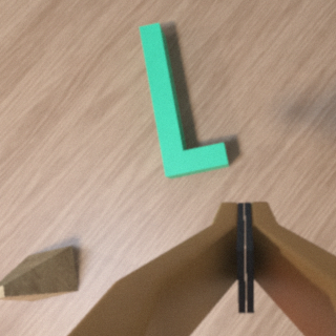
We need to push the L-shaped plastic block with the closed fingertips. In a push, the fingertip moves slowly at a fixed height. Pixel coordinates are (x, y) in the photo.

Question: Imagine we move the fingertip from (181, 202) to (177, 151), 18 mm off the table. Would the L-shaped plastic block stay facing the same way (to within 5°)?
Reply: Yes.

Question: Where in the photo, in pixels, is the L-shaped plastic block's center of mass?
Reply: (173, 112)

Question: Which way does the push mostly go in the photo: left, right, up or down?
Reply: up
